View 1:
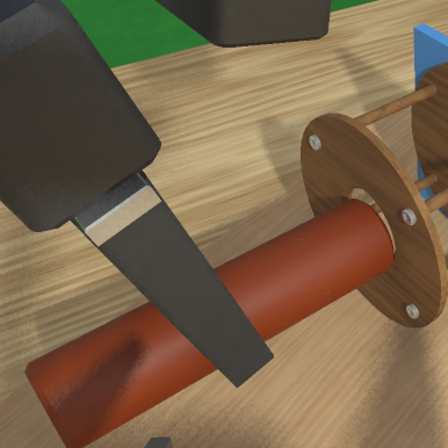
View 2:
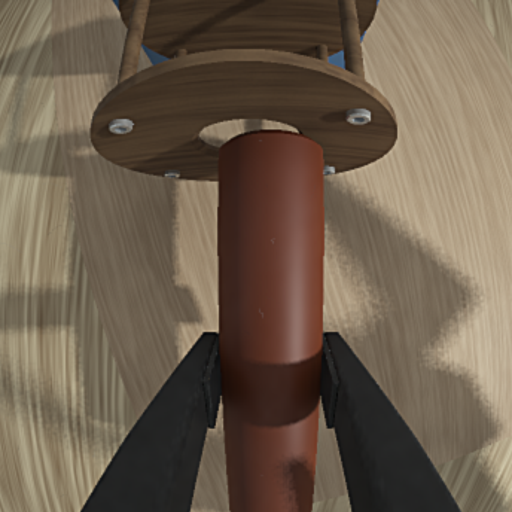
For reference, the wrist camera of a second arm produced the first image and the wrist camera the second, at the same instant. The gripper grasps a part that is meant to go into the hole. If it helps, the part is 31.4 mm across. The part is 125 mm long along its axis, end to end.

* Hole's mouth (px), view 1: (367, 225)
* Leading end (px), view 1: (372, 232)
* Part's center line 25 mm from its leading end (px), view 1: (318, 262)
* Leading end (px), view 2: (270, 146)
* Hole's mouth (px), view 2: (249, 142)
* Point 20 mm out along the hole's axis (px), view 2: (248, 202)
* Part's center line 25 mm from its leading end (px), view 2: (270, 224)
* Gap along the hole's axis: 2 mm
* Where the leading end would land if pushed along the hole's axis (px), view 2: (270, 139)
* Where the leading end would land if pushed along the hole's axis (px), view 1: (377, 230)

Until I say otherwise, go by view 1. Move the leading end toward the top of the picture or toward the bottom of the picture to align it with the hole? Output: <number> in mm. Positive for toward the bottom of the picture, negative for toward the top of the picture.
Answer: -3

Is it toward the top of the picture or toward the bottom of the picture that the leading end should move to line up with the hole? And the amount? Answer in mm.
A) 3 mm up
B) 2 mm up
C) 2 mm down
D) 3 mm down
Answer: A

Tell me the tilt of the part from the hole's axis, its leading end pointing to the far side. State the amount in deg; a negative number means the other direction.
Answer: 0

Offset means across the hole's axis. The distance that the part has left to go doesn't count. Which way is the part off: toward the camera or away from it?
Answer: Toward the camera, 6 mm.

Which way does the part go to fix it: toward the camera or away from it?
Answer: Away from the camera, 6 mm.
